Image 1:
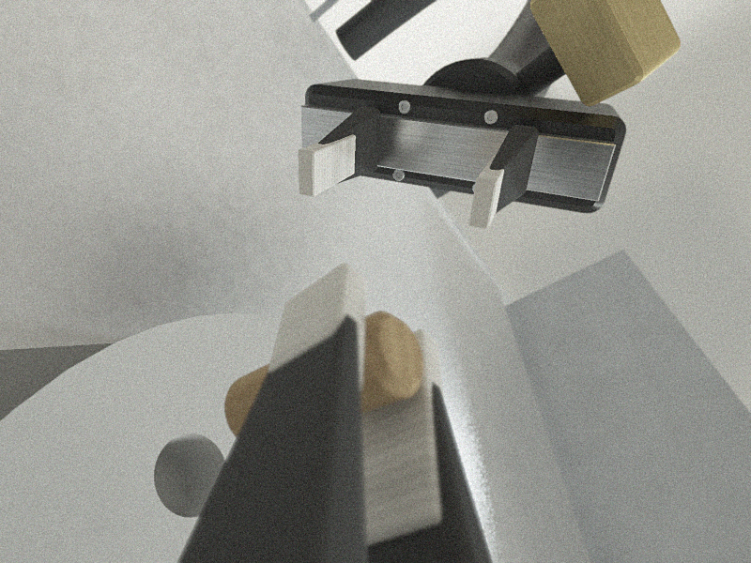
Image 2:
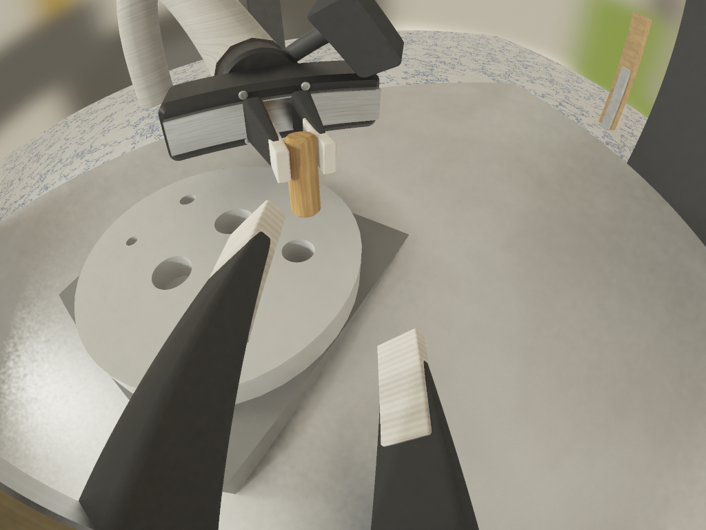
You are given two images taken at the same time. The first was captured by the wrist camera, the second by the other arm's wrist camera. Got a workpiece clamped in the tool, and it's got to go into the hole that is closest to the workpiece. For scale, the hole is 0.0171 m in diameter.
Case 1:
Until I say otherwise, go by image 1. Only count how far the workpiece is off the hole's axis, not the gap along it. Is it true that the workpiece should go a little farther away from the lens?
Yes
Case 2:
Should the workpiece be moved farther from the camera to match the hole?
Yes
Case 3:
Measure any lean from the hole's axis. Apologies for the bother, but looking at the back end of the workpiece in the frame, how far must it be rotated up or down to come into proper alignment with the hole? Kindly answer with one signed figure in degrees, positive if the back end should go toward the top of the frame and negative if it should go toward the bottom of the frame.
+4°
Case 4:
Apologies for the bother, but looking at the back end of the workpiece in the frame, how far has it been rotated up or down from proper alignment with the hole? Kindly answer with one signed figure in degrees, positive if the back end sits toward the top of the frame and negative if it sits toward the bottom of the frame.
-4°
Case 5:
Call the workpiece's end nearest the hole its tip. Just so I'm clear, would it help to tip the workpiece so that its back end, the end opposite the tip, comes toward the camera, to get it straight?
No
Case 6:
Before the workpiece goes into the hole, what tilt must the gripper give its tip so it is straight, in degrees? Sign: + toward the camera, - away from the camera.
+4°
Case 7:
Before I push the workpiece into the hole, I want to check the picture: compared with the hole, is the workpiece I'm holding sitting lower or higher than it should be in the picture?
higher
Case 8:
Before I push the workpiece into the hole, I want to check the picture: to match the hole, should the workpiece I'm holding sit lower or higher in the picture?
lower
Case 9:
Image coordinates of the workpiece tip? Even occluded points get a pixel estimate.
[250, 411]
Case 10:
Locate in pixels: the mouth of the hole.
[192, 473]
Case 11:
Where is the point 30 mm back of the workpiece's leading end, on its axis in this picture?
[370, 362]
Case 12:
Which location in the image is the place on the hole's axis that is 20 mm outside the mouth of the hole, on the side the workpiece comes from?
[252, 445]
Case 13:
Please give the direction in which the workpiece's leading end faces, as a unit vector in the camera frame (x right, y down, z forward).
[-0.75, 0.40, 0.53]
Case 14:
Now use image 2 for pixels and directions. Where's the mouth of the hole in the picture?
[298, 250]
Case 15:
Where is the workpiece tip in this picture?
[306, 211]
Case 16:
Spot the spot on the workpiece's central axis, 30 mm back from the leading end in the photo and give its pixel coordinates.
[300, 149]
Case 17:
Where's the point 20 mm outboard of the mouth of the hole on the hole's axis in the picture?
[294, 219]
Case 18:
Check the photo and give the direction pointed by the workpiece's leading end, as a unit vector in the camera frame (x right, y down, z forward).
[0.01, 0.75, 0.66]
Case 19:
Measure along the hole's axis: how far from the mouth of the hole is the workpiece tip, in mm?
25.0 mm
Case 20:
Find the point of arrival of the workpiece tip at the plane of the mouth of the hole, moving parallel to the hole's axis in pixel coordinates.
[309, 251]
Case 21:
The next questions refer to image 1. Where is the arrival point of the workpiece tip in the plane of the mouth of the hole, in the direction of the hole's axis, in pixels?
[176, 451]
